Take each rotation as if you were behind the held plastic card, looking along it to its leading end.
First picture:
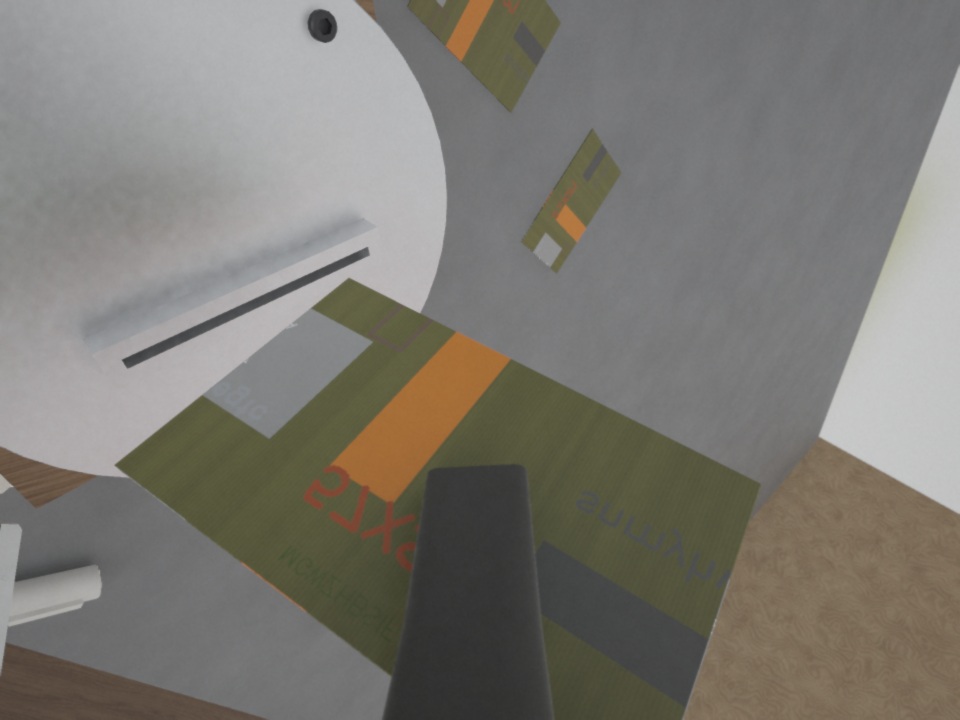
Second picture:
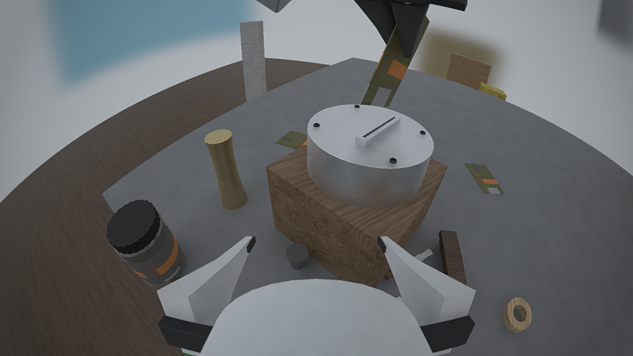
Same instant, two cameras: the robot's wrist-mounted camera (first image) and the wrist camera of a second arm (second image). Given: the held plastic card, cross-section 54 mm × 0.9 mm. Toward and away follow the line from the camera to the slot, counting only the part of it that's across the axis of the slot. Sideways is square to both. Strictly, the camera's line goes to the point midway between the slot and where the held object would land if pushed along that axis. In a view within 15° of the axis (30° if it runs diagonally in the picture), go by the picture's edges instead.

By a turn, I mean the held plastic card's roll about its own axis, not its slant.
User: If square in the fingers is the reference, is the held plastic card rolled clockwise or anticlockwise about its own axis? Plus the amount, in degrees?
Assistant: 2° anticlockwise
